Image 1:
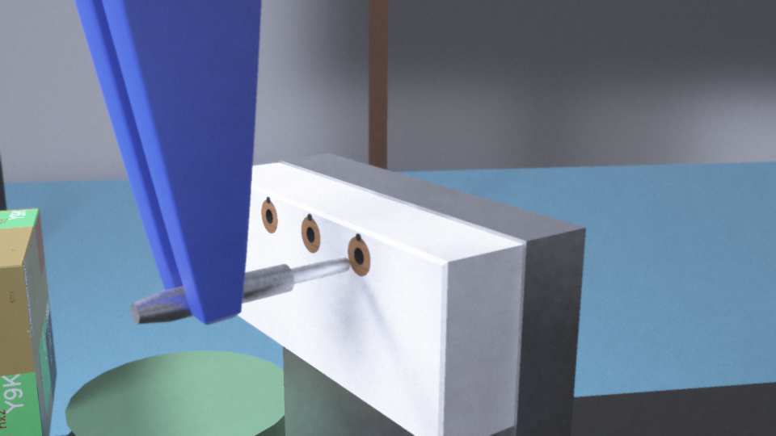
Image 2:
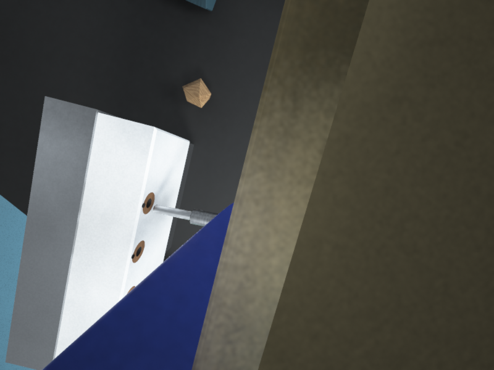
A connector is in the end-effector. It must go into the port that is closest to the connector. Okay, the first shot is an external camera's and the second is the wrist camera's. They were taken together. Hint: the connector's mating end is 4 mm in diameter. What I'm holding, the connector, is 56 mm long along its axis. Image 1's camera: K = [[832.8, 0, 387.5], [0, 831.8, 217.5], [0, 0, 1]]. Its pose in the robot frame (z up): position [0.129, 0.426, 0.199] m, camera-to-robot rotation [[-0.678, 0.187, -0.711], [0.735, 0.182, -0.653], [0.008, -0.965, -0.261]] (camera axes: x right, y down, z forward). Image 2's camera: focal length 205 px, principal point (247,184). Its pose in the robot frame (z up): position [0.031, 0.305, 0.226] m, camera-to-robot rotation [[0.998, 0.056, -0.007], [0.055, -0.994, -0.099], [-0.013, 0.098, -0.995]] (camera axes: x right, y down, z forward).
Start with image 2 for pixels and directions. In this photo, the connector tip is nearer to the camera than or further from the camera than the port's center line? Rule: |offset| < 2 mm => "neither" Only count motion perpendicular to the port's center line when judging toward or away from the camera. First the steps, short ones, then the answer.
Image 2: tip at (154,208), port at (148,203)
Image 1: tip at (346,263), port at (359,256)
Let g be the gap along the axis, d the offset away from image 2's camera, and s the offset downward in image 2
s ≈ 1.7 mm
In image 2 it looks 3.0 mm out along the axis: 0.92 g + 0.39 d = 3.0
In image 1 it looks 1.1 mm across the axis (down is positive): 0.78 d - 0.63 s = 1.1
Solving: g = 2.1 mm, d = 2.8 mm
Final answer: further
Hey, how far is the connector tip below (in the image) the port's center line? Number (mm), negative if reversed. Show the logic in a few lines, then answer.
Tip at (154,208), port at (148,203)
Gap along the axis ≈ 2.1 mm
Pushed straight in, it lands at (150,207)
Its miss has a component of 3.8 px toward the bottom of the picture
Scale that way ≈ 2.23 px/mm
Offset = 3.8 / 2.23 = 1.7 mm
Final answer: 1.7
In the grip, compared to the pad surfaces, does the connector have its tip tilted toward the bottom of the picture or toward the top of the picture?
down
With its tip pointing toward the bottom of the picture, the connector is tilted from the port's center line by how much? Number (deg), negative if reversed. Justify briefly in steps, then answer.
Tip at (154,208)
20 mm back along its center line: (196,217)
If it were straight, that would be at (196,219)
The difference has a component of 2.0 px toward the top of the picture
At about 2.19 px/mm, that's 2.0 / 2.19 = 0.9 mm
Its back end leans asin(0.9 / 20) = 3° that way, so its tip points toward the bottom of the picture
Final answer: 3
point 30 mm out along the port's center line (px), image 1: (252,279)
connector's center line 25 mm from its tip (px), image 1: (261,283)
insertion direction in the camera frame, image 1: [0.81, -0.15, 0.57]
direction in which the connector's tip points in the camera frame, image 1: [0.78, -0.16, 0.61]
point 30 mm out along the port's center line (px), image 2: (213,219)
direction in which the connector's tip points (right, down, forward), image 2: [-0.98, -0.20, -0.01]
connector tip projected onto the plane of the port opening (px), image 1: (353,262)
